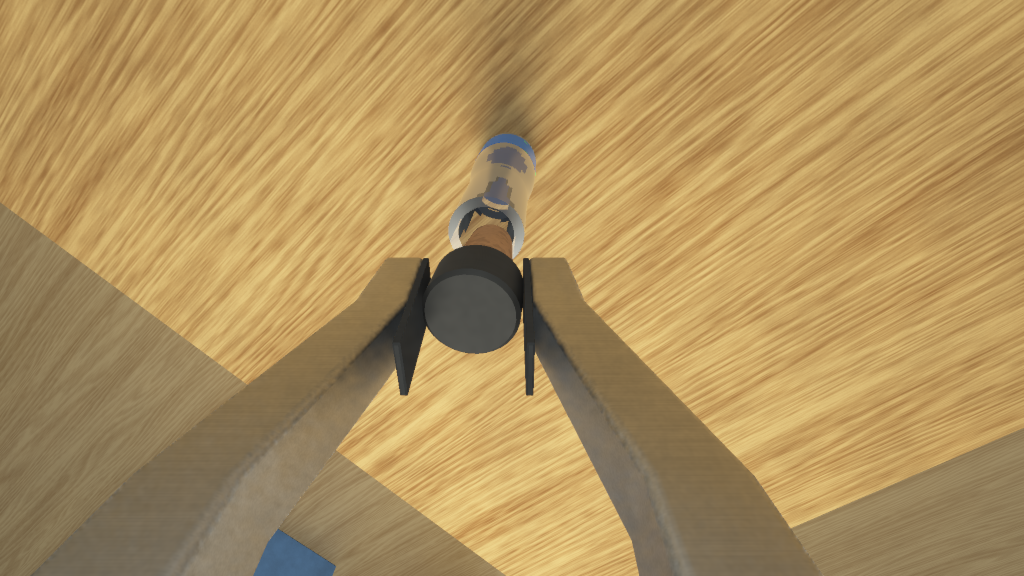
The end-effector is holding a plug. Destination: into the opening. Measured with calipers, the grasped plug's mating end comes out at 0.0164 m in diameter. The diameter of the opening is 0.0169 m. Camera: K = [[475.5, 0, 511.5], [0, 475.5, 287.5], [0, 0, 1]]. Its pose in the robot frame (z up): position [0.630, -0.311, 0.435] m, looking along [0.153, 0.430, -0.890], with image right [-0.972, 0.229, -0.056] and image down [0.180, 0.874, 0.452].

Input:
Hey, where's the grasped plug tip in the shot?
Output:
(491, 244)
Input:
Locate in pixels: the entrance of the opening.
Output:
(486, 233)
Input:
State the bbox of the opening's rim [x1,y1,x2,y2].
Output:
[458, 206, 514, 259]
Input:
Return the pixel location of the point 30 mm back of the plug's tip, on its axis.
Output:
(476, 294)
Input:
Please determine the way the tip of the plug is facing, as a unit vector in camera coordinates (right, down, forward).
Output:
[0.08, -0.49, 0.87]
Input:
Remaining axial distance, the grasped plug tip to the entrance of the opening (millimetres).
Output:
3 mm
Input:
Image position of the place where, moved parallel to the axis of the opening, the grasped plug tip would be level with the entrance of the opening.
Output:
(491, 240)
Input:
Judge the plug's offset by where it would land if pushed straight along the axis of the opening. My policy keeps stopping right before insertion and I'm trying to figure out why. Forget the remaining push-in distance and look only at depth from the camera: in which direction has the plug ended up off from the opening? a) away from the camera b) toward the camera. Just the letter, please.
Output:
a
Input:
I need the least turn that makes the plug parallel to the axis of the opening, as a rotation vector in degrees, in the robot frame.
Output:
[2, -2, 0]
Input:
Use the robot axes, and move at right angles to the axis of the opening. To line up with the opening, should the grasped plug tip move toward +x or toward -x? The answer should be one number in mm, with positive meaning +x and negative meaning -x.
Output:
1
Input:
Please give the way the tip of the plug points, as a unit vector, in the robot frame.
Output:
[-0.03, -0.03, -1.00]
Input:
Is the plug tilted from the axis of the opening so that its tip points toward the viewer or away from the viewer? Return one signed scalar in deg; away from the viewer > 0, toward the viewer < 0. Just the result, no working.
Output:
-2.6
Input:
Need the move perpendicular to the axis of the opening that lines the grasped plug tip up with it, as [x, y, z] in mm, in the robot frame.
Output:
[1.1, -2.5, 0.0]
